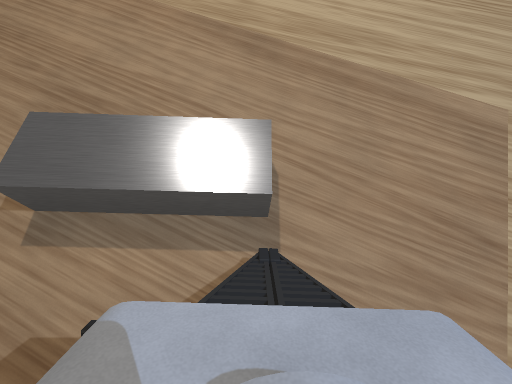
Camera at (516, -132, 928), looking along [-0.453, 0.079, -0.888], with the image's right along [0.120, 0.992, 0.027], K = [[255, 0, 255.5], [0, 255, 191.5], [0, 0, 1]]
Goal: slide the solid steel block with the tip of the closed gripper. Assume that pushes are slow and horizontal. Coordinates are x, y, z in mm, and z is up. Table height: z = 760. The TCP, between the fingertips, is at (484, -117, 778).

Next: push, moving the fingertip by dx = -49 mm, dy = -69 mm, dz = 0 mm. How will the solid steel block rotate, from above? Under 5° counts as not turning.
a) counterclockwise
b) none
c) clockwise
b

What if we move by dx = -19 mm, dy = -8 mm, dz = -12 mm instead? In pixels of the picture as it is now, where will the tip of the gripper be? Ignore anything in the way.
(249, 235)

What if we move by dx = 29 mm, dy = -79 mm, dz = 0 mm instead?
(122, 333)

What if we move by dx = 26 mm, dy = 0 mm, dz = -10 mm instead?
(272, 307)

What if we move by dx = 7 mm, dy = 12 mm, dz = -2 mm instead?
(289, 268)
